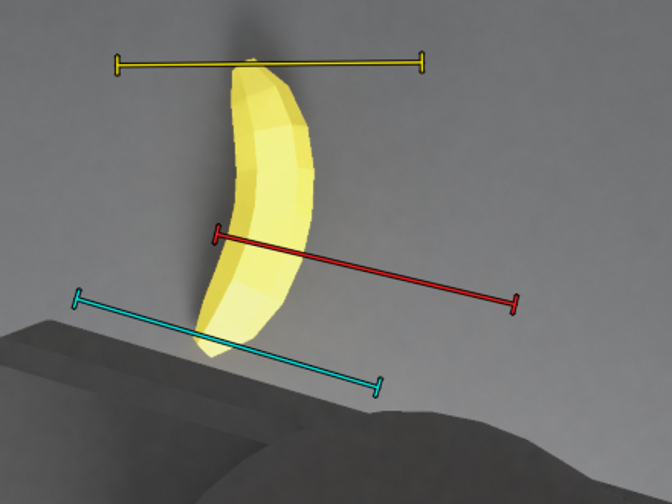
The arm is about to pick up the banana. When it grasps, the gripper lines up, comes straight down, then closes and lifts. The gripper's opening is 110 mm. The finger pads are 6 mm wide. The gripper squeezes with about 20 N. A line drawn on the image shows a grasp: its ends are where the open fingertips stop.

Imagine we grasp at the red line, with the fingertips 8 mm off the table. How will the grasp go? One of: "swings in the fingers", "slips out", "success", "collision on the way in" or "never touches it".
success
